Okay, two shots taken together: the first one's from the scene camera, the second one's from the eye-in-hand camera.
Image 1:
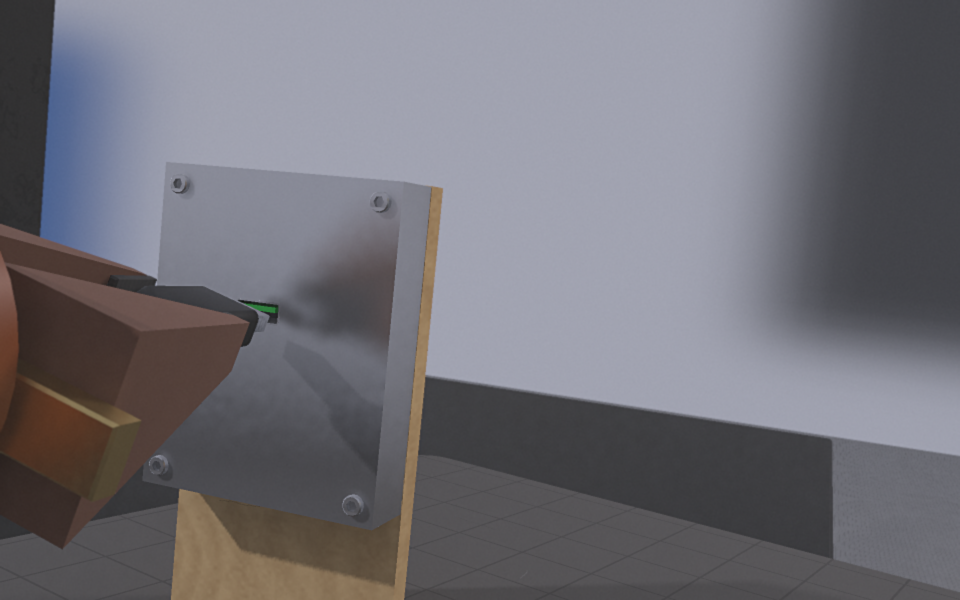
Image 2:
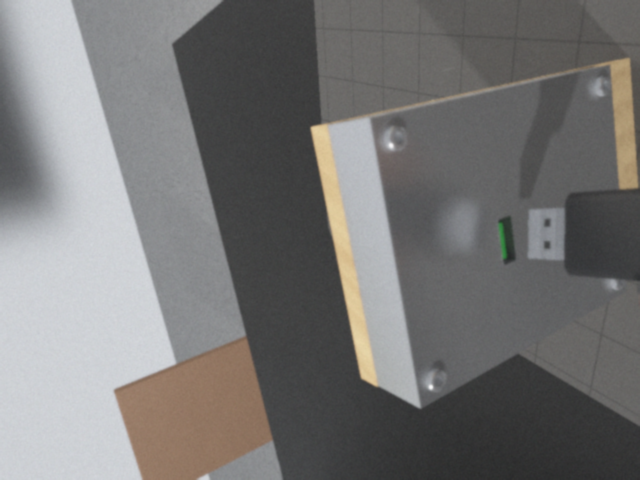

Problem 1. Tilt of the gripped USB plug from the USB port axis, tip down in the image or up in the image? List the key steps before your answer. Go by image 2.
Tip at (534, 233)
20 mm back along its center line: (610, 234)
If it were straight, that would be at (613, 241)
The difference has a component of 6.8 px up in the image
At about 4.66 px/mm, that's 6.8 / 4.66 = 1.5 mm
Its tail end leans asin(1.5 / 20) = 4° that way, so its tip points down in the image
Final answer: Down
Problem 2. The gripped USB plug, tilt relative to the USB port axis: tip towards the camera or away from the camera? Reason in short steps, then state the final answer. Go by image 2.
Tip at (534, 233)
20 mm back along its center line: (610, 234)
If it were straight, that would be at (613, 241)
The difference has a component of 3.1 px towards the camera
At about 2.7 px/mm, that's 3.1 / 2.7 = 1.1 mm
Its tail end leans asin(1.1 / 20) = 3° that way, so its tip points away from the camera
Final answer: Away
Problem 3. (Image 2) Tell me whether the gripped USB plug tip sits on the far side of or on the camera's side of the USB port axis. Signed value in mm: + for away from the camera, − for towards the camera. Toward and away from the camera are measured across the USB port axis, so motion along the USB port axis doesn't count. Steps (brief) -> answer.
Image 2: tip at (534, 233), USB port at (507, 240)
Image 1: tip at (247, 314), USB port at (257, 311)
Let g be the gap along the axis, d the offset away from image 2's camera, and s the offset downward in image 2
s ≈ -2.4 mm
In image 2 it looks 6.1 mm out along the axis: 0.77 g + 0.64 d + 0.01 s = 6.1
In image 1 it looks 0.5 mm across the axis (down is positive): 0.86 d - 0.52 s = 0.5
Solving: g = 8.7 mm, d = -0.9 mm
Final answer: -0.9
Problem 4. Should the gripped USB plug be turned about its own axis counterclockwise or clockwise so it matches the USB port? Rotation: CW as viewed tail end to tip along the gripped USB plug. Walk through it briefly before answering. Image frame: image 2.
Across its tip, its midline runs from (533, 258) to (534, 209)
Matched to the USB port, that would run from (538, 257) to (529, 210)
So it's rolled about 16° clockwise
Final answer: Counterclockwise
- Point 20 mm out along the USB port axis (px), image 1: (211, 315)
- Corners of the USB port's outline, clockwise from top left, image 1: (237, 299), (278, 304), (277, 324), (236, 318)
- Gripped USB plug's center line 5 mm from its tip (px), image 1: (237, 315)
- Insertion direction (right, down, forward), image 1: [0.34, -0.04, 0.94]
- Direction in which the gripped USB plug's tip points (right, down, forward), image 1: [0.26, -0.02, 0.97]
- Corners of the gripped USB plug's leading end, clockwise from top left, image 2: (528, 209), (540, 209), (540, 257), (527, 258)
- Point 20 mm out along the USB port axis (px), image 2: (577, 248)
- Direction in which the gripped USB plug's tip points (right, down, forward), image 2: [-0.46, -0.02, 0.89]
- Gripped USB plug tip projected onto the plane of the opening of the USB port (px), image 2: (506, 231)
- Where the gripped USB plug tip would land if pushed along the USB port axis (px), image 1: (265, 313)
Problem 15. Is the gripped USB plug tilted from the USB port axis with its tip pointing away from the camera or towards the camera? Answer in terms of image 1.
Away
